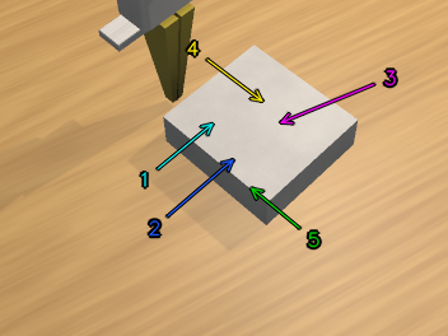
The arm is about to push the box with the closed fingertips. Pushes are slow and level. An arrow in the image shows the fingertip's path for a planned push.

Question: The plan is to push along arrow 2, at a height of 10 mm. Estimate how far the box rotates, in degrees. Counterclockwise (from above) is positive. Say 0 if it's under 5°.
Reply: 0
